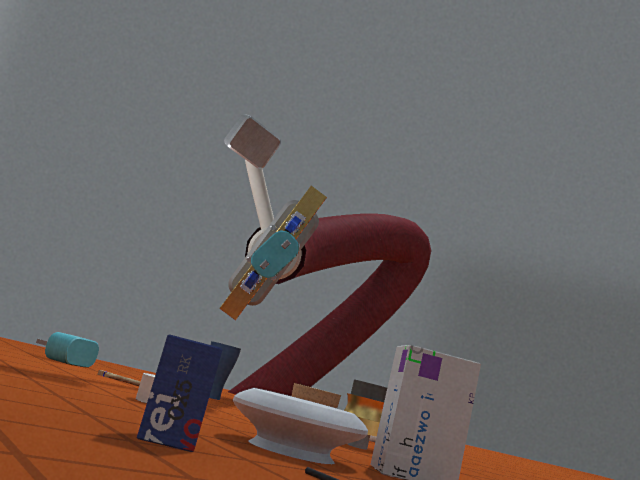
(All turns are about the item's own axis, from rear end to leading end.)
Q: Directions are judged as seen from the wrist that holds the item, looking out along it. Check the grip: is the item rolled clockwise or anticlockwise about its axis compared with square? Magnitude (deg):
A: Anticlockwise, 9.9 degrees
